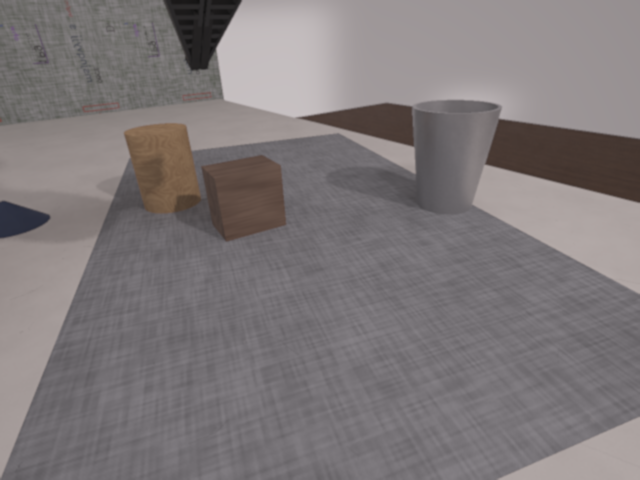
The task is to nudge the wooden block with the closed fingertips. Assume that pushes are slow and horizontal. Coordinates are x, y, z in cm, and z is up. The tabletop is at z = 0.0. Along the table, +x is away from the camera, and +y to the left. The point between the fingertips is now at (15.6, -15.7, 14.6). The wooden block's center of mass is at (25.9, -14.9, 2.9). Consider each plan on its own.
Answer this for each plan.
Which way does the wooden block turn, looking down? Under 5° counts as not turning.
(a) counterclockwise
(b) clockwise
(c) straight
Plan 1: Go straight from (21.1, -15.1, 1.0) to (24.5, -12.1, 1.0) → b
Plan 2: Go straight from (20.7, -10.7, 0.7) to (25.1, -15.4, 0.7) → a
